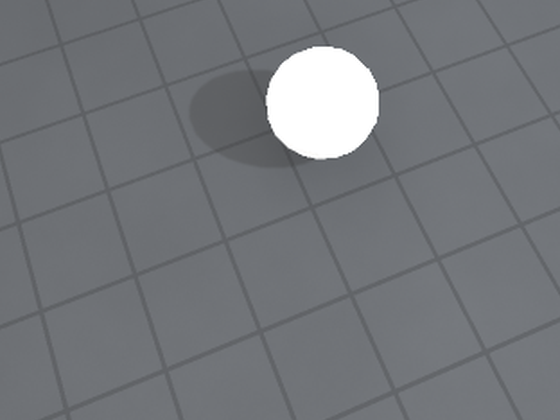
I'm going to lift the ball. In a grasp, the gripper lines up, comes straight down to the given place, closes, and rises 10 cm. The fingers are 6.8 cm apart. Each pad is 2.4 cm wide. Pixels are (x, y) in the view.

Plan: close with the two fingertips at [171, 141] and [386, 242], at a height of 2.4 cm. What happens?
The fingers miss it, and close on air.
